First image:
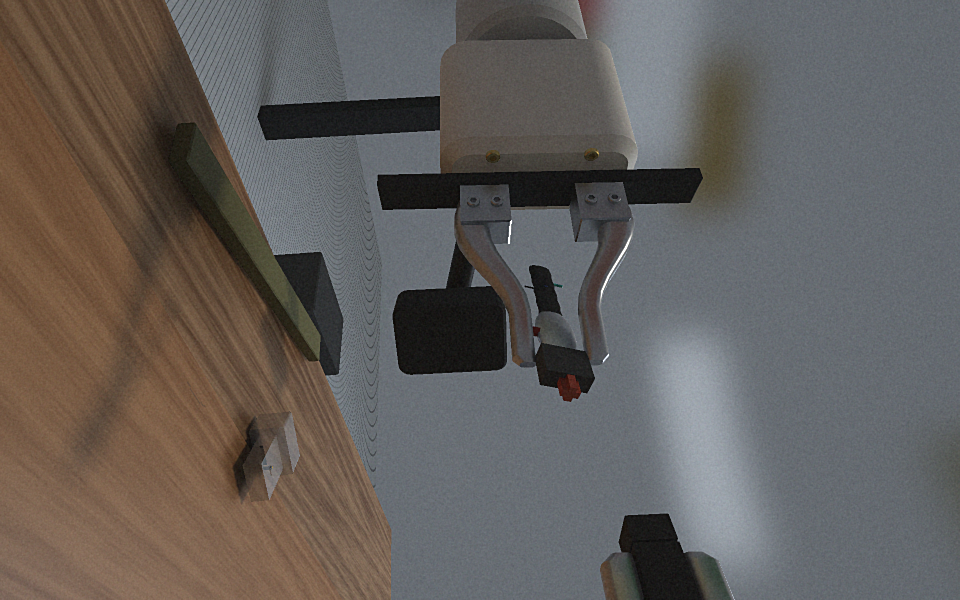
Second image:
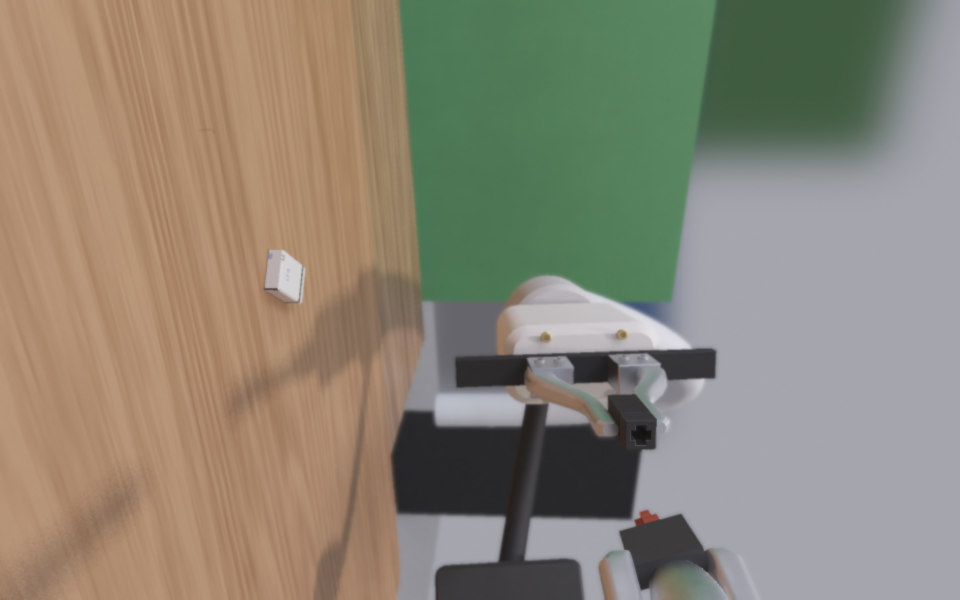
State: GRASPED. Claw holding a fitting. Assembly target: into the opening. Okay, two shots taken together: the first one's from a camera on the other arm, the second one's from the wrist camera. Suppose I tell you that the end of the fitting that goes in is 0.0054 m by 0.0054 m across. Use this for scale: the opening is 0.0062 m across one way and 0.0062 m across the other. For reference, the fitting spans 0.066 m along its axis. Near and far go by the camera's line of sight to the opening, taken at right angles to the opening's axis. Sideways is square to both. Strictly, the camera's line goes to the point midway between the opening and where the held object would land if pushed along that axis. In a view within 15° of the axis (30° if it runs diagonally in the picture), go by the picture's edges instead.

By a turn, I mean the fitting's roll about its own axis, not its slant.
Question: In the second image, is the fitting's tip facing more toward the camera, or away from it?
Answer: Away
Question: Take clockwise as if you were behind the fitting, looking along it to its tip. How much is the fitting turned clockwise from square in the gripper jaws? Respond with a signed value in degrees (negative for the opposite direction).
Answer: -16
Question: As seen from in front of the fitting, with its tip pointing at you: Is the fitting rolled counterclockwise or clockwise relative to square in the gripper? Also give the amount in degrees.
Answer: 16° clockwise
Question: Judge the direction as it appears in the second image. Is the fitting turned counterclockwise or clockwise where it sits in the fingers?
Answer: Counterclockwise
